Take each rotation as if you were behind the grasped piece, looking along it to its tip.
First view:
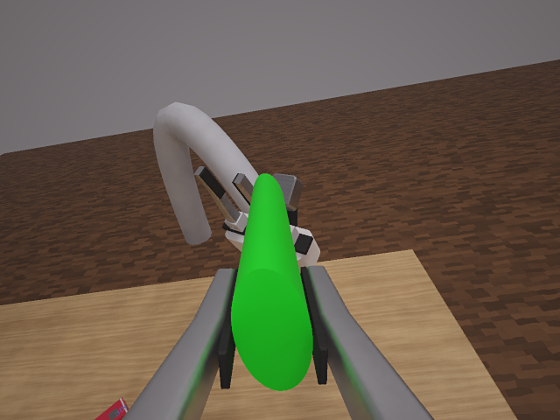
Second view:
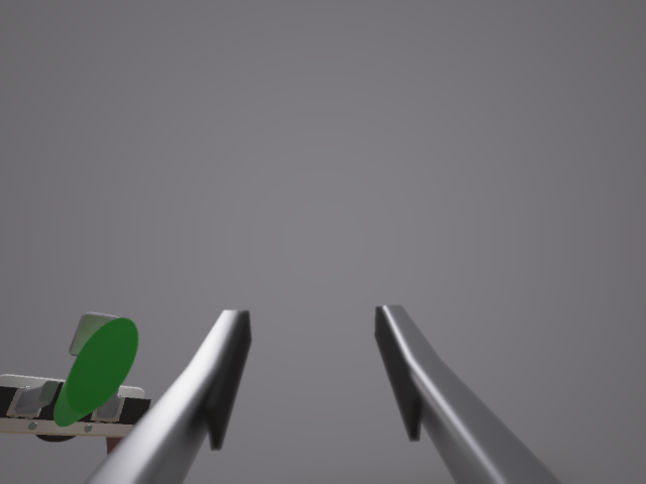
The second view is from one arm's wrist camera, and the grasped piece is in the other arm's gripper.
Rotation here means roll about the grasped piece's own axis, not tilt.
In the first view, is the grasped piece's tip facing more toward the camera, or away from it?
away
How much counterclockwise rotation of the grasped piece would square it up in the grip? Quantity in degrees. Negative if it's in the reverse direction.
-9
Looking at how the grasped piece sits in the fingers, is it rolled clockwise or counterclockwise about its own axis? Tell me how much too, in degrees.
9° counterclockwise
